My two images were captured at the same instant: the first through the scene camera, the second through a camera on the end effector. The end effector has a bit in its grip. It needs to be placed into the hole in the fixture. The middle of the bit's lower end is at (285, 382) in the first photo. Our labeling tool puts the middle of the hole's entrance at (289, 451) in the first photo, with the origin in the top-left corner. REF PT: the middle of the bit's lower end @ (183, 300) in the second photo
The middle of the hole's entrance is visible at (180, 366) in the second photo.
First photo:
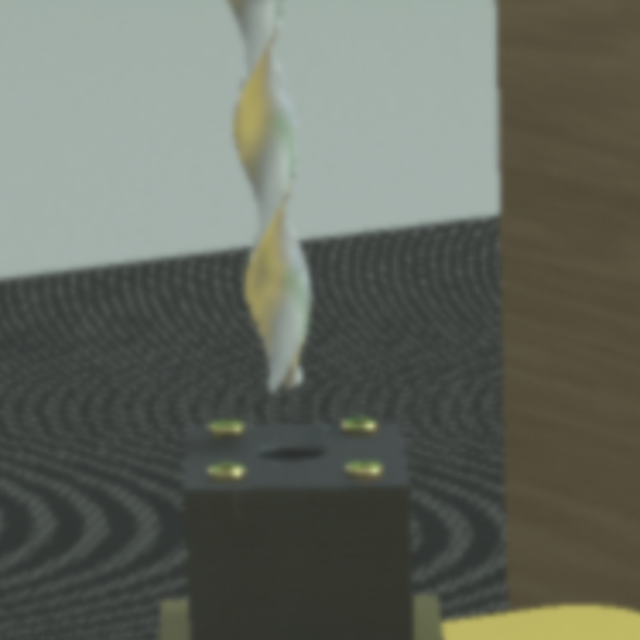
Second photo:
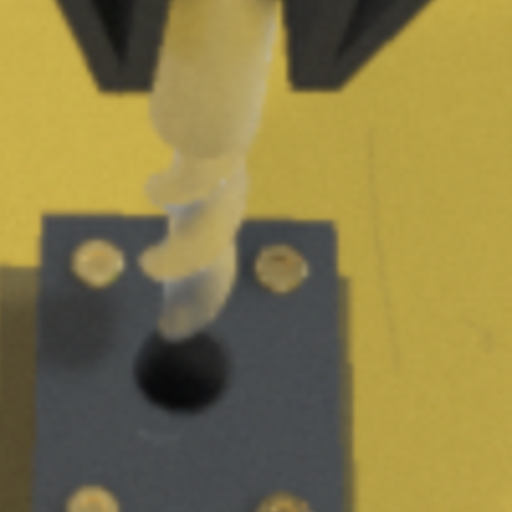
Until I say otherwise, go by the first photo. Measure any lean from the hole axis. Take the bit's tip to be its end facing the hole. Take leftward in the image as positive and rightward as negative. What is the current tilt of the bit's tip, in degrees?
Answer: -2°
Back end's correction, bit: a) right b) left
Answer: a
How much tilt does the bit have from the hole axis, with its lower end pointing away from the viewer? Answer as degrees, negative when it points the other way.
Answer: 6
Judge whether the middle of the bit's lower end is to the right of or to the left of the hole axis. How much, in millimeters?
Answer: 0.3 mm left
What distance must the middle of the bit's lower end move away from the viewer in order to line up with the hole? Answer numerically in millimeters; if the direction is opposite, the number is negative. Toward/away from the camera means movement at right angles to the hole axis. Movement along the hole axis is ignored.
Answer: -3.4
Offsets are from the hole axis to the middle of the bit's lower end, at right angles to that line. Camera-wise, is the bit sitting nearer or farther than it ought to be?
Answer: farther
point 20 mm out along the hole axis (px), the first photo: (283, 298)
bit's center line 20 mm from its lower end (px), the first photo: (273, 232)
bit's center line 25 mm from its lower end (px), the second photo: (192, 219)
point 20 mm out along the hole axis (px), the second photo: (195, 288)
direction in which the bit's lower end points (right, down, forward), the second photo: [0.07, 0.32, 0.94]
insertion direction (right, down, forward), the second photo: [0.03, 0.41, 0.91]
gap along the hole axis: 8.4 mm
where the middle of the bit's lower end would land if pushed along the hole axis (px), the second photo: (177, 333)
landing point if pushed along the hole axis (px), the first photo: (287, 445)
